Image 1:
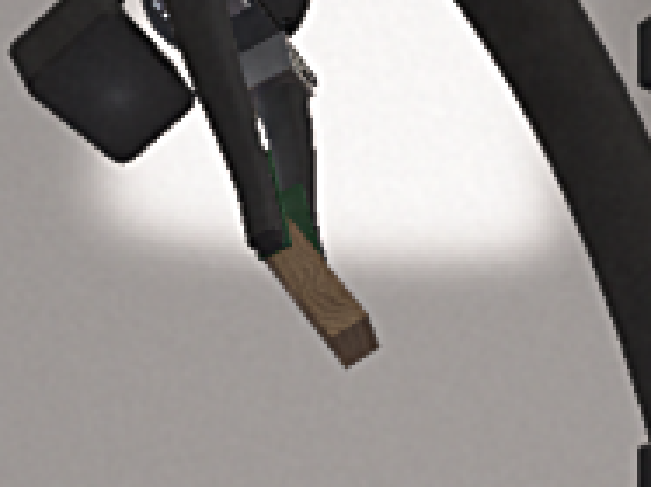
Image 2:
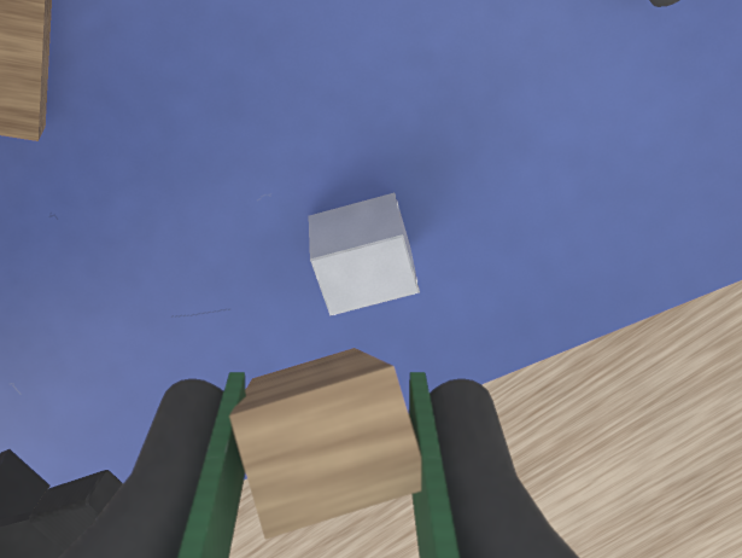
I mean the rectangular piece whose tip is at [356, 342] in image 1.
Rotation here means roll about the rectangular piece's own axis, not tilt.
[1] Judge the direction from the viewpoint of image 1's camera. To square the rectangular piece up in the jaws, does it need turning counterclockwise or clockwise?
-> Counterclockwise
